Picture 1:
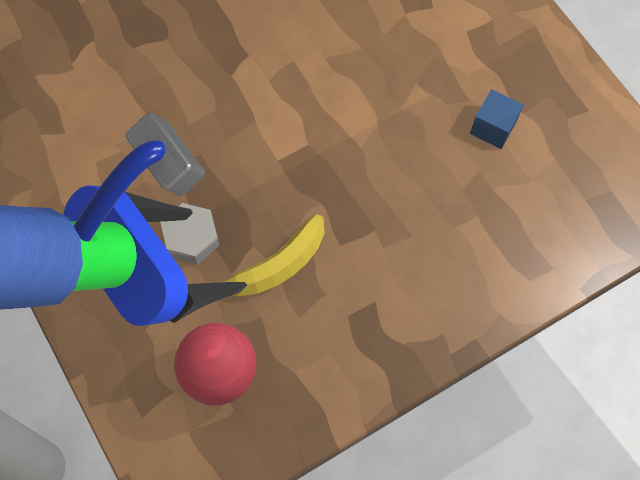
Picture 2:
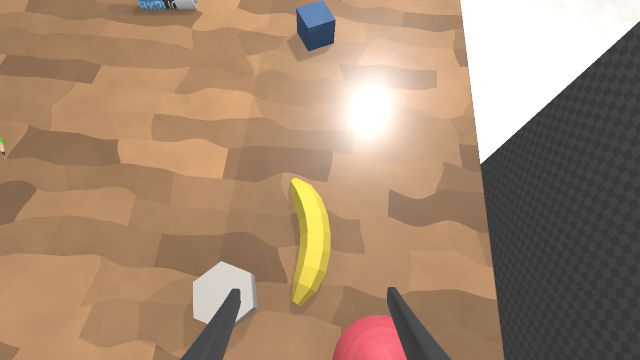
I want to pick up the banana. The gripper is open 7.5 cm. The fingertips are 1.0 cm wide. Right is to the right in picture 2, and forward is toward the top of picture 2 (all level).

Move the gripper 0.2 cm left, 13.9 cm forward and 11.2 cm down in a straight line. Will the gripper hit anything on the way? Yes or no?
No
